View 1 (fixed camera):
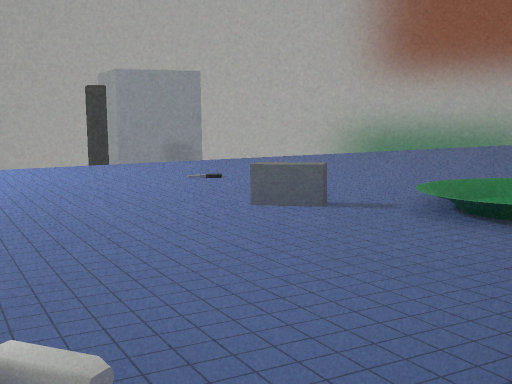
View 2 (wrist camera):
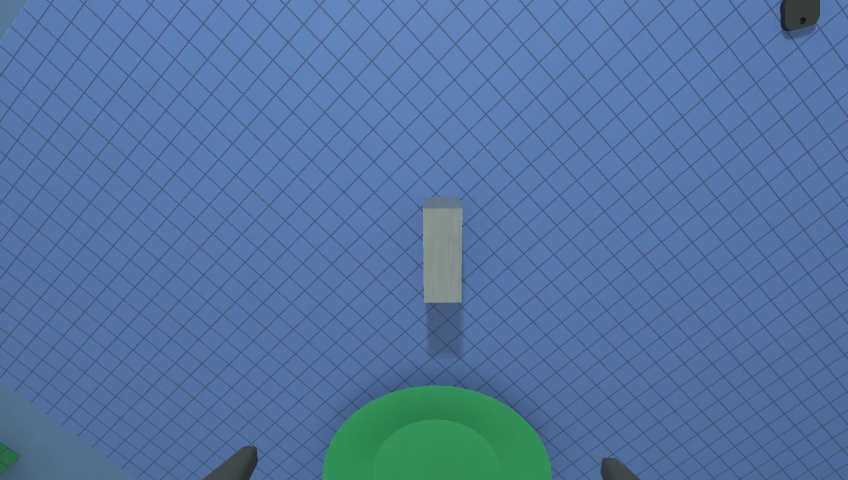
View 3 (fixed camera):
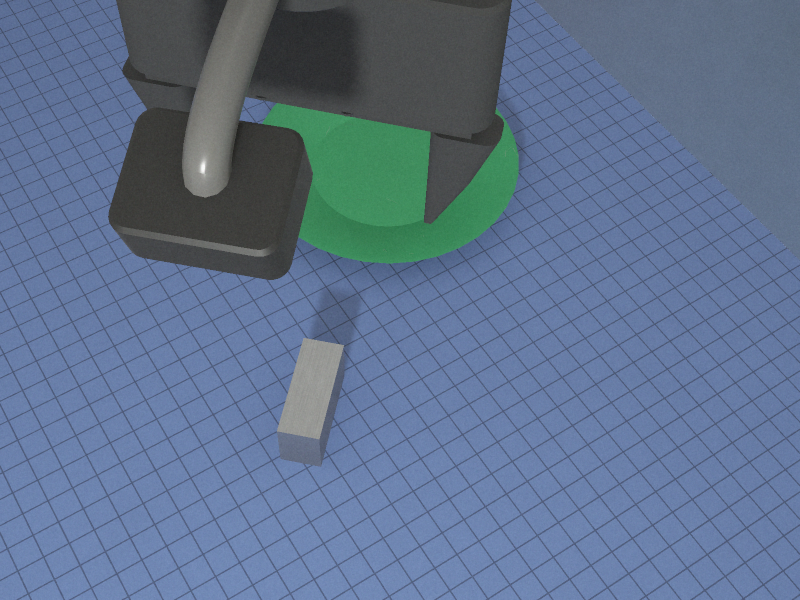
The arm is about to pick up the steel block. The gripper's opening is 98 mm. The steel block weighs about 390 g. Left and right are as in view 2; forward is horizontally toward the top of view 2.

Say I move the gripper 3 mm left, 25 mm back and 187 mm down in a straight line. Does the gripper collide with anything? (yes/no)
no
